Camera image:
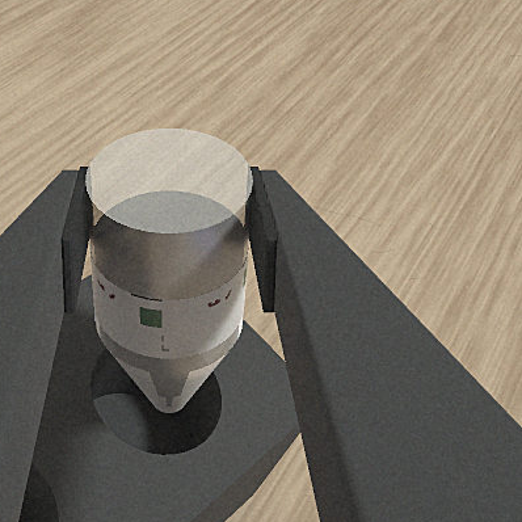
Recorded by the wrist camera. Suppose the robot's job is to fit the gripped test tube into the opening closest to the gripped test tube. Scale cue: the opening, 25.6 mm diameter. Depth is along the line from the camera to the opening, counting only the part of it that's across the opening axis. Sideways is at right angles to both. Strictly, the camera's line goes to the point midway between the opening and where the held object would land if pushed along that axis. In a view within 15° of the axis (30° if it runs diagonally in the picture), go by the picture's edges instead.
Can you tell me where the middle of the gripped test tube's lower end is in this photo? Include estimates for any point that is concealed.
(169, 398)

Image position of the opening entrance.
(157, 390)

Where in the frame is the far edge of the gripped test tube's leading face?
(175, 386)

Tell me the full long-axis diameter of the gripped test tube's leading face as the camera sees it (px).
34

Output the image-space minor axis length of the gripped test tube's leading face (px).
28

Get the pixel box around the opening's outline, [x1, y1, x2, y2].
[90, 332, 221, 454]

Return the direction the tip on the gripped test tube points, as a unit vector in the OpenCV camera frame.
[0.00, 0.81, 0.59]

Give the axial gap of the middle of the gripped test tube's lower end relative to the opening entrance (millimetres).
2.9

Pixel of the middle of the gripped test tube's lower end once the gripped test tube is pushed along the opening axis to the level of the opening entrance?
(164, 406)

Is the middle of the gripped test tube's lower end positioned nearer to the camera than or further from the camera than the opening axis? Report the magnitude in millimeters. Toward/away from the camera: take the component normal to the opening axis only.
2.3 mm nearer

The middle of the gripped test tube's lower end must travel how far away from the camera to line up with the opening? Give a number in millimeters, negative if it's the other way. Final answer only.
2.3

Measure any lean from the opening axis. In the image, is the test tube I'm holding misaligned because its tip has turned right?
Yes

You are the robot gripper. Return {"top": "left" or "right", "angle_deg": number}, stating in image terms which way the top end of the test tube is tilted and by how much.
{"top": "left", "angle_deg": 17}
